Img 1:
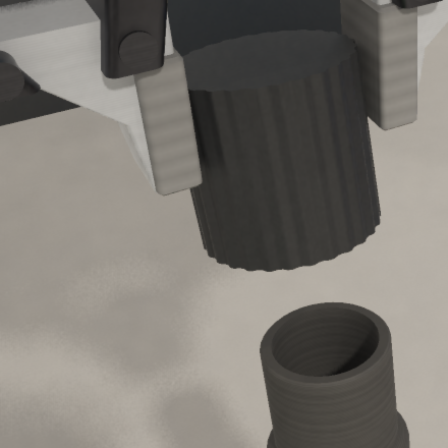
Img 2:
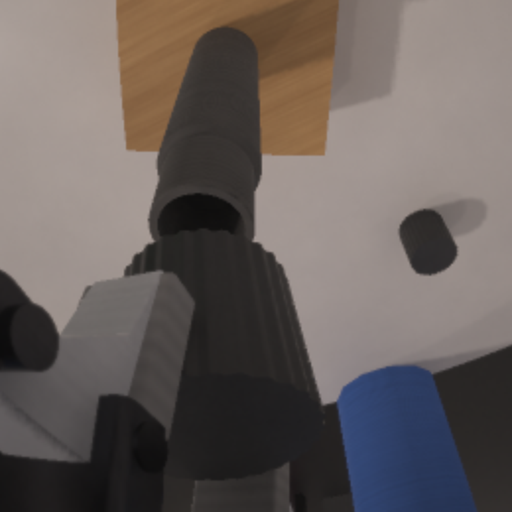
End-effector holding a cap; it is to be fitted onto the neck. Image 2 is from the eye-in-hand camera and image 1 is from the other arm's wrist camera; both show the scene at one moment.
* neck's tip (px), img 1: (325, 340)
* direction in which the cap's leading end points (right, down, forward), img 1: [0.11, 0.89, 0.45]
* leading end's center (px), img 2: (205, 295)
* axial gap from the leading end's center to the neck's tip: 20.5 mm

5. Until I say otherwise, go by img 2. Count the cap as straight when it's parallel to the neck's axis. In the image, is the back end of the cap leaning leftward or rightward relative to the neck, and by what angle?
Rightward, 5.4°

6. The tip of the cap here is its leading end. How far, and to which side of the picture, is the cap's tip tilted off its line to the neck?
5.4° to the left

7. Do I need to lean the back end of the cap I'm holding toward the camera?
No.

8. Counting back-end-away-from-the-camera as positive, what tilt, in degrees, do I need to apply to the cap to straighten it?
3.5 degrees
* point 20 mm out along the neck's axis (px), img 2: (192, 304)
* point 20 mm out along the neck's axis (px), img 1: (312, 235)
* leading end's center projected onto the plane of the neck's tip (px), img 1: (307, 333)
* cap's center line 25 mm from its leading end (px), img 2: (215, 428)
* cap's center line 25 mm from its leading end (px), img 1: (262, 66)
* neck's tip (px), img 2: (201, 229)
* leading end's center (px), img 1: (292, 226)

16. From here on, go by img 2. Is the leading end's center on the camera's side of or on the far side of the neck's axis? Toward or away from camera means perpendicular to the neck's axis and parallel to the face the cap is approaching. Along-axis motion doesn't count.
camera's side

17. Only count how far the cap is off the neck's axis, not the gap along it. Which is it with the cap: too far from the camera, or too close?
Too close to the camera, 3.1 mm.
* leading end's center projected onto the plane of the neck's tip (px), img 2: (212, 218)

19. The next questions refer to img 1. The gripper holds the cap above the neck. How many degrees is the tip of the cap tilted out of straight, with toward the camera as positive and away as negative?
+5.9°

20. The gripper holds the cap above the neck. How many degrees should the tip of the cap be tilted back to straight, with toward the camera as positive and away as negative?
-5.9°
